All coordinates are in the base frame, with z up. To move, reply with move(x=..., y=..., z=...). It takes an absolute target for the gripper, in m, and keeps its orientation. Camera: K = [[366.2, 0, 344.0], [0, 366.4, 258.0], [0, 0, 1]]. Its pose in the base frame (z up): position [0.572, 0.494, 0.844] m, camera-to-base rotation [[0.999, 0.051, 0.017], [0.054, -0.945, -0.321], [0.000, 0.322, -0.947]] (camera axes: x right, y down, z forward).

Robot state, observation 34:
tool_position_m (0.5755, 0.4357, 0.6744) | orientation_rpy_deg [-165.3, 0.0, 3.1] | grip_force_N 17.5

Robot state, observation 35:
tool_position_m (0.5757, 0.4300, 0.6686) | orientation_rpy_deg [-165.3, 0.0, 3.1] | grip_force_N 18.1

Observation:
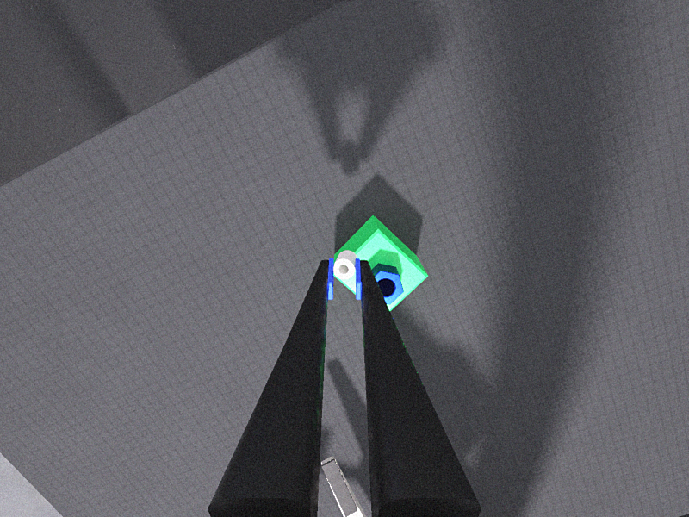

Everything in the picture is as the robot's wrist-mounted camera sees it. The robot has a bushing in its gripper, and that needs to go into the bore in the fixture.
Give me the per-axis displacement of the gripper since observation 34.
(0.0002, -0.0057, -0.0058)

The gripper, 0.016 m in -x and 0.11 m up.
move(x=0.5597, y=0.4300, z=0.7786)

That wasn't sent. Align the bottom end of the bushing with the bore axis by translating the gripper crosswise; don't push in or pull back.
move(x=0.5983, y=0.4119, z=0.6686)
